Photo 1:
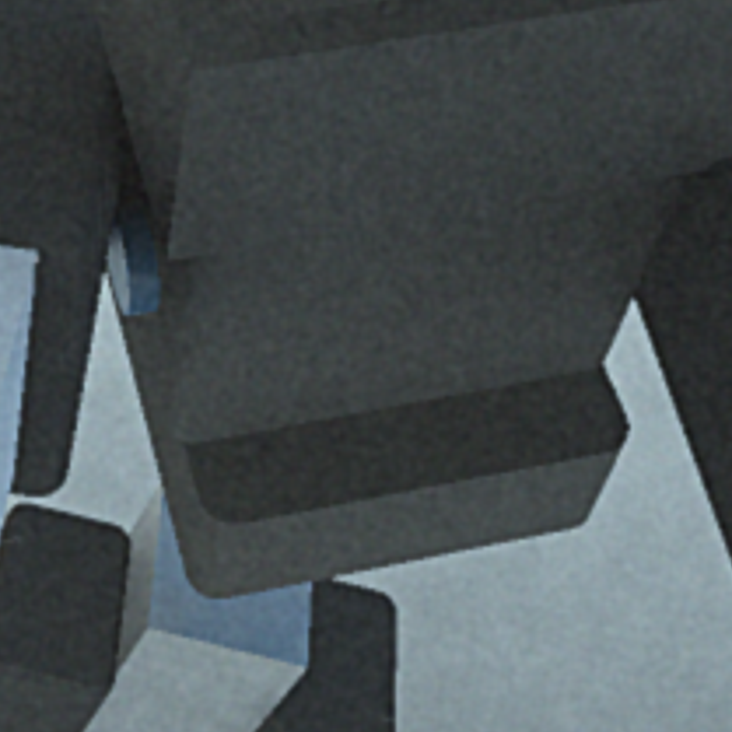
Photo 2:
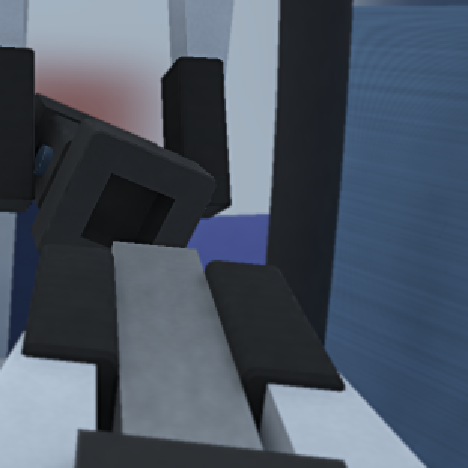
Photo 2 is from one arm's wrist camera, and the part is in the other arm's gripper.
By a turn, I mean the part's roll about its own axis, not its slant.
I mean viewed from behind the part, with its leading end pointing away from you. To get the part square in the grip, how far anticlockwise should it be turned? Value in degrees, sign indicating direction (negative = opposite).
-20
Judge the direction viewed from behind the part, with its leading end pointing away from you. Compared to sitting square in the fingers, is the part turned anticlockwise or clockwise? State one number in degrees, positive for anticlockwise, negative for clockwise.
20
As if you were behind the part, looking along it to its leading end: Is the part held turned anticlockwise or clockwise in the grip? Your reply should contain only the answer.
Anticlockwise
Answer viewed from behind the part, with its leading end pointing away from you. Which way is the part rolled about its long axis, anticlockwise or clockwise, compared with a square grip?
Anticlockwise
